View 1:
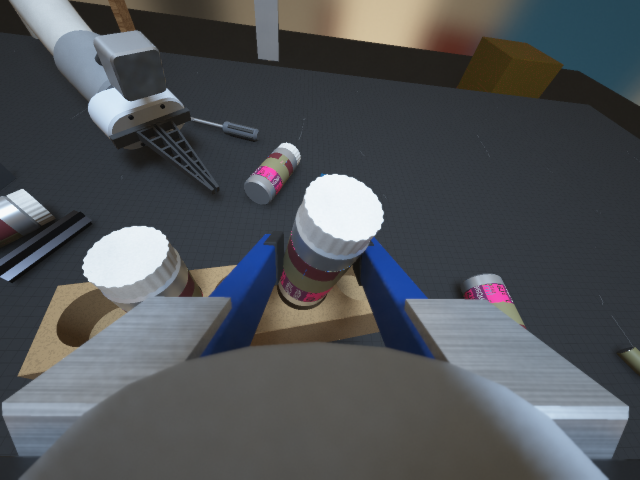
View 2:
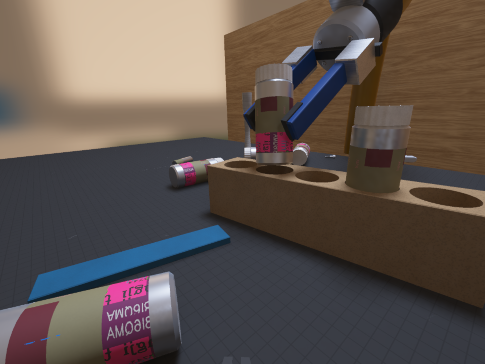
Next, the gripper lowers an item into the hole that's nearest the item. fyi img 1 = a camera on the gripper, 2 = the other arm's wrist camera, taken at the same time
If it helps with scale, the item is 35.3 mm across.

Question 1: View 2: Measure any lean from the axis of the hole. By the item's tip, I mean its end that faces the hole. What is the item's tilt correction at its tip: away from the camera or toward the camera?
The tip needs 10° away from the camera.
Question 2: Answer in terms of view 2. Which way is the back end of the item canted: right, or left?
It's canted left.
